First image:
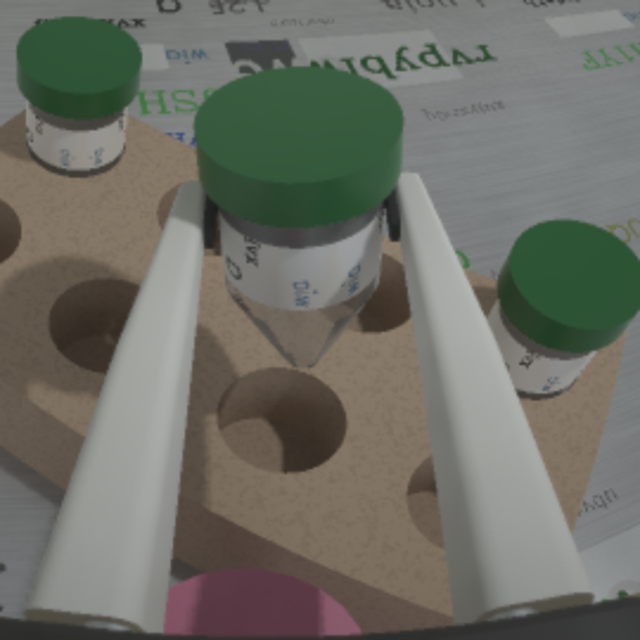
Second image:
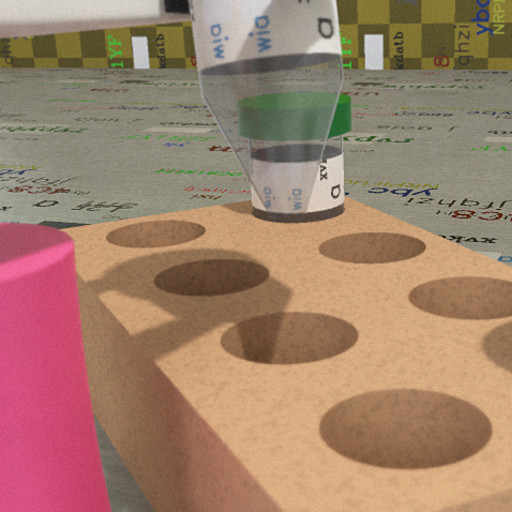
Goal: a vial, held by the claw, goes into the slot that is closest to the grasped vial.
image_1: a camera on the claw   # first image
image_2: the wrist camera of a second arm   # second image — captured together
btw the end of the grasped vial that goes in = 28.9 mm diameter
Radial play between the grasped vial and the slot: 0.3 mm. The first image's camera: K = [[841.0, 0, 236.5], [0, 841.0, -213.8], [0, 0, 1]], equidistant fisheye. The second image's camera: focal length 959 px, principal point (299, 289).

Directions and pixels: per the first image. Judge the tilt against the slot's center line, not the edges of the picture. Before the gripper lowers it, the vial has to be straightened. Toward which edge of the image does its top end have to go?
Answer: Right

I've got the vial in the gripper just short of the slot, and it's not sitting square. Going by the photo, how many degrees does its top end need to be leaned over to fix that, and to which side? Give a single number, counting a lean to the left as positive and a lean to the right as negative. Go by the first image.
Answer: -12°

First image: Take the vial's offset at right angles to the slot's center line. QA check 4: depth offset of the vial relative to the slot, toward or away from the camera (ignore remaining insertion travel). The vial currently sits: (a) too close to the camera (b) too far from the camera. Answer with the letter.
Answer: b

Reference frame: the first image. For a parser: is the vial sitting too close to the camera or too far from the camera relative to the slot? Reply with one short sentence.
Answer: It is too far from the camera.

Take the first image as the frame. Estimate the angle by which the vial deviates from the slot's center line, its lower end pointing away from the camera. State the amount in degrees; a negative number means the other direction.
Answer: -4
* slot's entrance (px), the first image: (282, 418)
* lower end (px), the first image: (303, 356)
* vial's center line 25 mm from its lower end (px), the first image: (302, 274)
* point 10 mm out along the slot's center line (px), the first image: (290, 398)
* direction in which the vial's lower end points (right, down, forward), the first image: [0.05, 0.98, 0.20]
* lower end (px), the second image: (288, 215)
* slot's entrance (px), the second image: (289, 336)
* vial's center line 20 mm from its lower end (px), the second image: (276, 117)
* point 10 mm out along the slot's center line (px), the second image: (287, 292)
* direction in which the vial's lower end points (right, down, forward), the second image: [0.12, 0.99, 0.12]
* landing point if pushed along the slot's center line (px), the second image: (293, 334)
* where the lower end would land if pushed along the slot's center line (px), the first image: (282, 413)

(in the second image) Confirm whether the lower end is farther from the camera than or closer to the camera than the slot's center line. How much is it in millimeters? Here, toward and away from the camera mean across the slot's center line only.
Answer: 1 mm farther
